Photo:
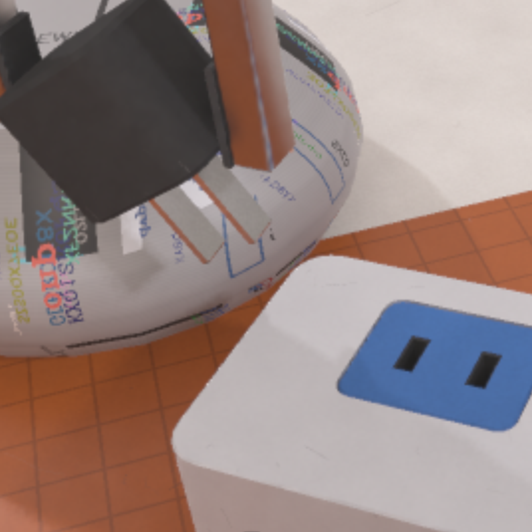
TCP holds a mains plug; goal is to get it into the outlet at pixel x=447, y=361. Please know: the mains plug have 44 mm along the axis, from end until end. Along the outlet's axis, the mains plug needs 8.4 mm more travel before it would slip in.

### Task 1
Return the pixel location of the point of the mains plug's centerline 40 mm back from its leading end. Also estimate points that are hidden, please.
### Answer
(86, 65)
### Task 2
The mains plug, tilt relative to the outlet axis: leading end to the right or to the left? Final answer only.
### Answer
Right
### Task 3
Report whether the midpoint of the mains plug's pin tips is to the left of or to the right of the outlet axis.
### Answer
Left
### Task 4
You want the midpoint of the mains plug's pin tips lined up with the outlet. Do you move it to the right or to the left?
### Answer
Right
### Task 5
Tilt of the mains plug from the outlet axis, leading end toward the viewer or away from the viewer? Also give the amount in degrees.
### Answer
Toward, 17 degrees
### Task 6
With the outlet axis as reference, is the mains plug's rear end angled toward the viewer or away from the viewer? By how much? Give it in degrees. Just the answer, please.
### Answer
Away, 17 degrees
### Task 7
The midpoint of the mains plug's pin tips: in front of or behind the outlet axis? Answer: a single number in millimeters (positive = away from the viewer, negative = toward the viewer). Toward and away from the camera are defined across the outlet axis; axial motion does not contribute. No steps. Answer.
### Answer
29.6
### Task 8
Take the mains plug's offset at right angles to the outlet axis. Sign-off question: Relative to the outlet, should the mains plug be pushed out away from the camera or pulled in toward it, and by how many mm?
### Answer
In toward the camera, 29.6 mm
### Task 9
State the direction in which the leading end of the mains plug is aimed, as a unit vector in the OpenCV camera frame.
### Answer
[0.57, 0.74, 0.35]
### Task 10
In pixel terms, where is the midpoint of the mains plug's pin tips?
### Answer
(238, 243)
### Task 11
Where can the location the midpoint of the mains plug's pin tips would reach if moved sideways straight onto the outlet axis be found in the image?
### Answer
(444, 323)
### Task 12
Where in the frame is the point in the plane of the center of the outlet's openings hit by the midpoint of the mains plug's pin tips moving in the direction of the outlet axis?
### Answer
(245, 280)
